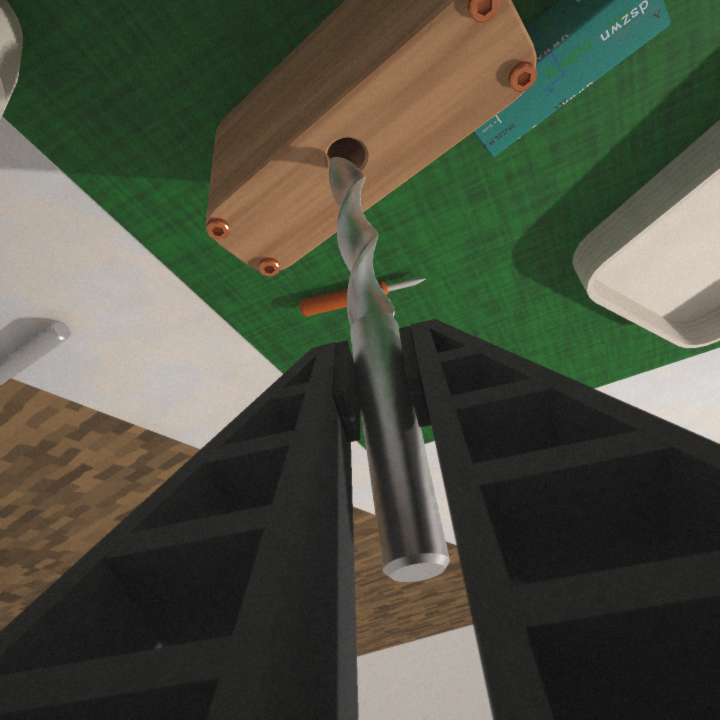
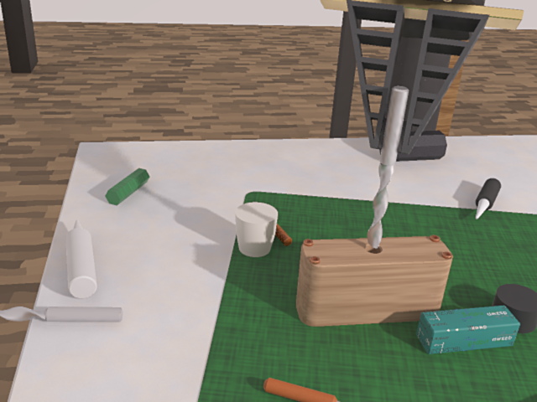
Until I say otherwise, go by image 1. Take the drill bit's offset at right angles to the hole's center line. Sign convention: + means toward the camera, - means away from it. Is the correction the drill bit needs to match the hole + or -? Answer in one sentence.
The correction is +.

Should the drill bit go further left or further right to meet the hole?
right
